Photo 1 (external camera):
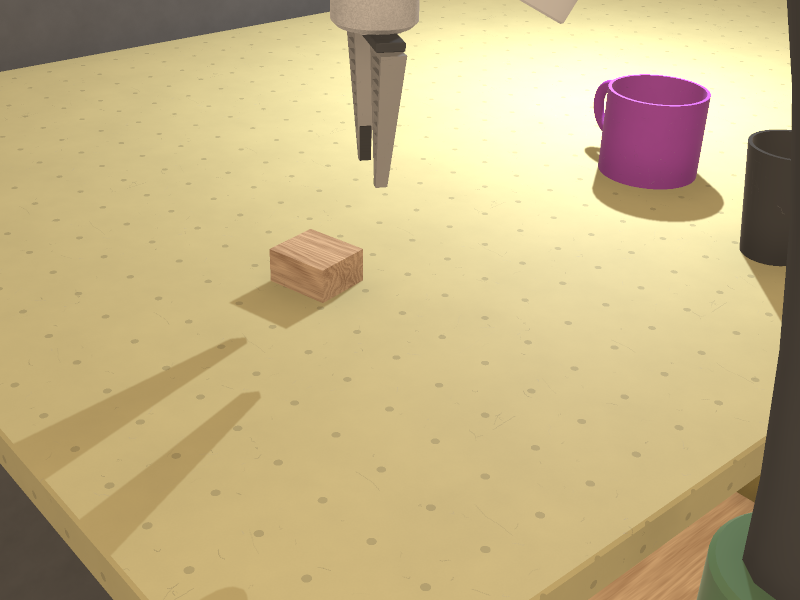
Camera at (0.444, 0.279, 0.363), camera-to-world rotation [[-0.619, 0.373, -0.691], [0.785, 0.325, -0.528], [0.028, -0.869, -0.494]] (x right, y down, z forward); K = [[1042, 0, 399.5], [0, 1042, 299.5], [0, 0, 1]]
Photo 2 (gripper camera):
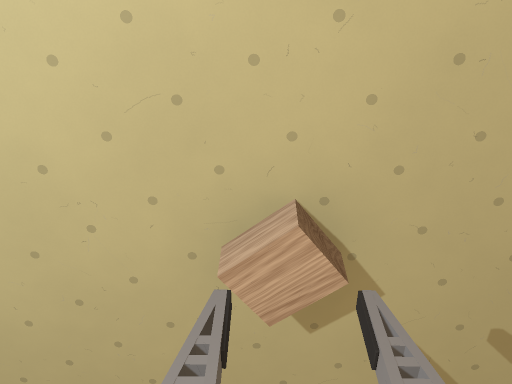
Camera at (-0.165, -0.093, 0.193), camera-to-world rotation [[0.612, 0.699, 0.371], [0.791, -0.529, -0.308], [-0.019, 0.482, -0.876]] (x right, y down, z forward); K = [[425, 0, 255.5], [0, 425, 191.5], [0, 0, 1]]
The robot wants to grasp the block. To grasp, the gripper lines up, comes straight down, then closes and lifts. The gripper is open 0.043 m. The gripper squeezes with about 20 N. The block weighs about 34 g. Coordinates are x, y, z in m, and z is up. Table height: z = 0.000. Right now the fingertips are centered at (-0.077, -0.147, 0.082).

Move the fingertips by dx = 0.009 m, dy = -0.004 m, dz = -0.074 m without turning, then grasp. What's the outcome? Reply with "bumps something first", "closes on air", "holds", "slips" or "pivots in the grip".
slips

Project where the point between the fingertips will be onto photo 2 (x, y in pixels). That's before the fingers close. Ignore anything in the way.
(289, 211)

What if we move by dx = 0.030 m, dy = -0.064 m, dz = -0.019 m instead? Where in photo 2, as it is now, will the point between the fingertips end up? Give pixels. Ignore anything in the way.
(215, 373)

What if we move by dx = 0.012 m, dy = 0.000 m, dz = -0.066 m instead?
(300, 218)

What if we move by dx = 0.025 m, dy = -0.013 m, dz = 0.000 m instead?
(305, 354)

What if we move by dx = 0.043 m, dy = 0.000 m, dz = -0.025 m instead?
(348, 318)

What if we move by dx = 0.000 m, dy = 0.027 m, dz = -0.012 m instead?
(355, 239)

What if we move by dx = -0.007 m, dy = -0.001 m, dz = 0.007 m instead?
(279, 302)

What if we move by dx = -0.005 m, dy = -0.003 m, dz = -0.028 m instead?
(276, 245)

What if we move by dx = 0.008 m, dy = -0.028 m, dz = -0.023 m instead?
(248, 302)
